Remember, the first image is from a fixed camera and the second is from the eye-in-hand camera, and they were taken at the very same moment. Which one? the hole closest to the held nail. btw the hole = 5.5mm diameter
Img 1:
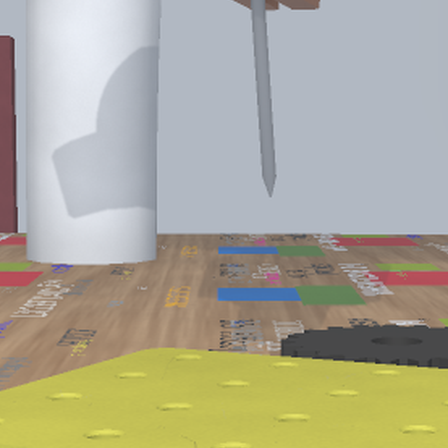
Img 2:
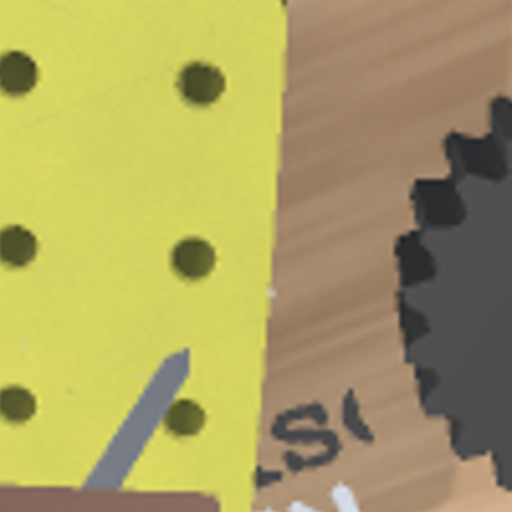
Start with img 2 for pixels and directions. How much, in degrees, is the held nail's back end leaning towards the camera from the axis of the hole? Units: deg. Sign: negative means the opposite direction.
-2
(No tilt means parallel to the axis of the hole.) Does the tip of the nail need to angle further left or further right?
Further left
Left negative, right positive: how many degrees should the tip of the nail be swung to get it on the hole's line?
-10°
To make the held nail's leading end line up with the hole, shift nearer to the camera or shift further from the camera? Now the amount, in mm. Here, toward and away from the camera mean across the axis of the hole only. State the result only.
4 mm further
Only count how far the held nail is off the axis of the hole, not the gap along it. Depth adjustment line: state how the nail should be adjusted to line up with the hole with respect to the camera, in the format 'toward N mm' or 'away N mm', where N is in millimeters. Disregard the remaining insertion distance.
away 4 mm
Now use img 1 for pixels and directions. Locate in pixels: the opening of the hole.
(284, 365)
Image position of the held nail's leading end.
(270, 197)
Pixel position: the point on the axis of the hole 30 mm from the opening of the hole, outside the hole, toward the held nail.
(284, 222)
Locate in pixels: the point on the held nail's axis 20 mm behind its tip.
(264, 101)
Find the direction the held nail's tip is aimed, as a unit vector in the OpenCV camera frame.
[0.03, 0.96, 0.28]
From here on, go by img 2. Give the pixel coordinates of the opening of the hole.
(194, 260)
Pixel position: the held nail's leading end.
(186, 350)
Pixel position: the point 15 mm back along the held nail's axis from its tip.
(145, 416)
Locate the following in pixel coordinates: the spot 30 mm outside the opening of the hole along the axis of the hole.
(174, 362)
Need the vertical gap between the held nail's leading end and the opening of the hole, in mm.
35
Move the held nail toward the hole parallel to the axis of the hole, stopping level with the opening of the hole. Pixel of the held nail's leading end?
(208, 231)
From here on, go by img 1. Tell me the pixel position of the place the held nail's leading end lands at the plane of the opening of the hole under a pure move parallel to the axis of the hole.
(270, 362)
